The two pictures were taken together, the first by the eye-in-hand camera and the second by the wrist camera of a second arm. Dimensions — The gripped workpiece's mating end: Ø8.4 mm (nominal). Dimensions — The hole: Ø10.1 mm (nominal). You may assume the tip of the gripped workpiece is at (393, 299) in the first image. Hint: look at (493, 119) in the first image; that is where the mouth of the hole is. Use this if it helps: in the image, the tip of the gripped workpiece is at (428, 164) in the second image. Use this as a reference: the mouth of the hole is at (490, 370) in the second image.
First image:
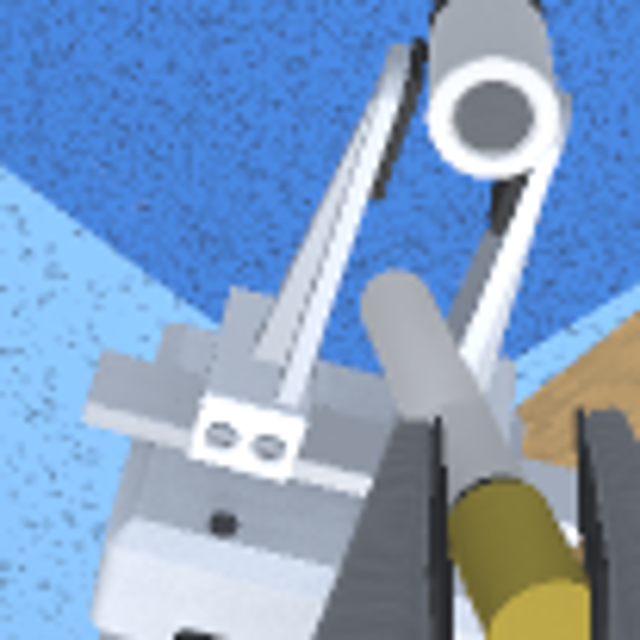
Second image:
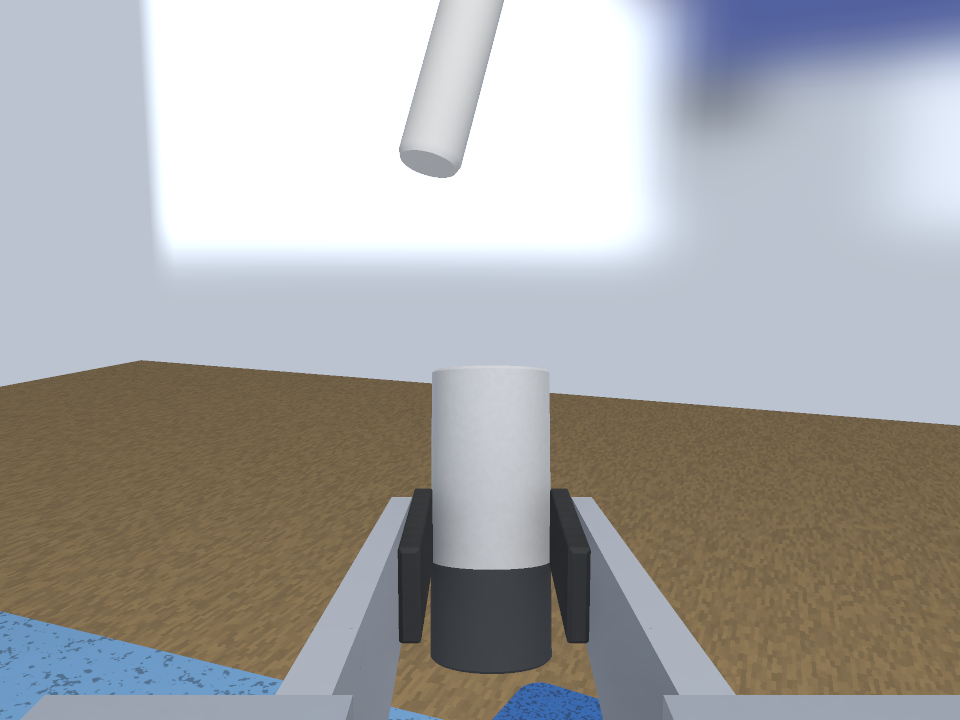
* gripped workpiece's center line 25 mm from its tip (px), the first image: (447, 415)
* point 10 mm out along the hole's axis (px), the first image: (496, 152)
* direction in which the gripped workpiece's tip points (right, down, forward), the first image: [-0.25, -0.39, 0.89]
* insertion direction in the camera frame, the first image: [0.00, -0.41, 0.91]
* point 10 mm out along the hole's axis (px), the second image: (490, 302)
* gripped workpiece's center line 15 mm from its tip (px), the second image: (455, 62)
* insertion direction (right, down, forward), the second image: [0.00, 1.00, -0.10]
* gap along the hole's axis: 25.7 mm
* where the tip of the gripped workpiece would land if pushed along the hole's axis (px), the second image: (427, 361)
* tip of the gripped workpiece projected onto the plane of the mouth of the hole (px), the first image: (399, 199)

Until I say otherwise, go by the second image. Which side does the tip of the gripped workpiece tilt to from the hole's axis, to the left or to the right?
left

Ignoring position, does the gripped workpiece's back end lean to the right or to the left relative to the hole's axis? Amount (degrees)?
14° right

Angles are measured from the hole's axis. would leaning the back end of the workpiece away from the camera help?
no

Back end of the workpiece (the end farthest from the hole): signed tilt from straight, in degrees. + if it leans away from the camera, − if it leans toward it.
5°

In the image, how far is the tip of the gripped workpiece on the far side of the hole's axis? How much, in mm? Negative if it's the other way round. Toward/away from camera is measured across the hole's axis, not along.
-14.1

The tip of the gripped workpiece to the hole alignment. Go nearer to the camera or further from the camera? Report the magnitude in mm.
14.1 mm further

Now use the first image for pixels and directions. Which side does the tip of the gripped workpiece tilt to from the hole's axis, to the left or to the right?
left

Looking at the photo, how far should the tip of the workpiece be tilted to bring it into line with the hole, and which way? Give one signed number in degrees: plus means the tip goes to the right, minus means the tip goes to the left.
14°

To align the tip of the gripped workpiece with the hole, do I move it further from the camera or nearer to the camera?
nearer

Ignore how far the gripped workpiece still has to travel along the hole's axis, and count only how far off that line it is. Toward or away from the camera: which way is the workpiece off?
Away from the camera
